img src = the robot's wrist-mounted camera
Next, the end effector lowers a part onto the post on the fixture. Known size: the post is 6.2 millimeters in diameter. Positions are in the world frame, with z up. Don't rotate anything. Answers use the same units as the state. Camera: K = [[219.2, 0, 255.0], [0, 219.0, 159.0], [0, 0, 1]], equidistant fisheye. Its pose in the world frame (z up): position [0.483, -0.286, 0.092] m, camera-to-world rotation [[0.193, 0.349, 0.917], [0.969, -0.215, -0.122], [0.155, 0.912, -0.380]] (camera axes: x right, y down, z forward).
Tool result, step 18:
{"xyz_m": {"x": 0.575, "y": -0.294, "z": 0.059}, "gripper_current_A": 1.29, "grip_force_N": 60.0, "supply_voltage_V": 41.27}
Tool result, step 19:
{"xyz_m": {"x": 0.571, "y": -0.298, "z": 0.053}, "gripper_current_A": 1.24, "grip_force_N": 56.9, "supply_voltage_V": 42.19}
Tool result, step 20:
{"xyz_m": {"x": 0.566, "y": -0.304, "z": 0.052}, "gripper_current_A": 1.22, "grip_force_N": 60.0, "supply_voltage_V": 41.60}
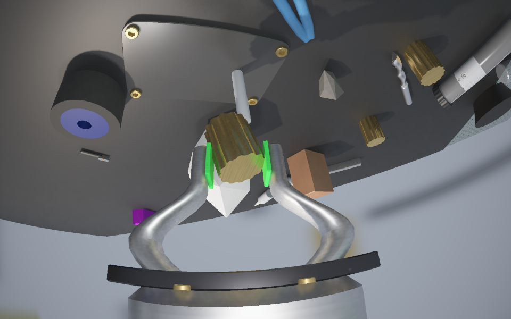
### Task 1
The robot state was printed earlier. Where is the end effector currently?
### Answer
{"x": 0.566, "y": -0.304, "z": 0.052}
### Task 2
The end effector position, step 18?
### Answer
{"x": 0.575, "y": -0.294, "z": 0.059}
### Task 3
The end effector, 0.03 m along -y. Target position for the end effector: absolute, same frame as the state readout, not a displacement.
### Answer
{"x": 0.566, "y": -0.334, "z": 0.052}
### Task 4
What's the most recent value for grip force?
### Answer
60.0 N
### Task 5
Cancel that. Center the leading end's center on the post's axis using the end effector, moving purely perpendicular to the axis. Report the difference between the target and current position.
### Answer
{"x": 0.003, "y": 0.009, "z": 0.000}
